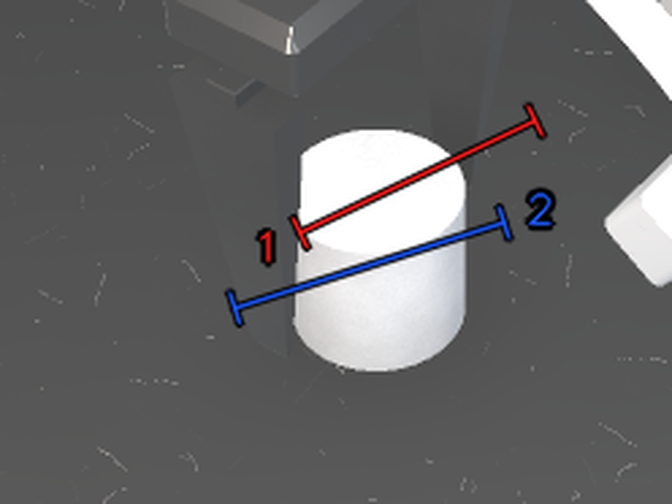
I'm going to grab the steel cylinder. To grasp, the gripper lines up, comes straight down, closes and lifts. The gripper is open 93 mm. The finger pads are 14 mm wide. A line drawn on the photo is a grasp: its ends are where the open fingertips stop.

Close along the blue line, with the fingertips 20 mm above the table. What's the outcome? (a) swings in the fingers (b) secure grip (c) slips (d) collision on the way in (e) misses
b
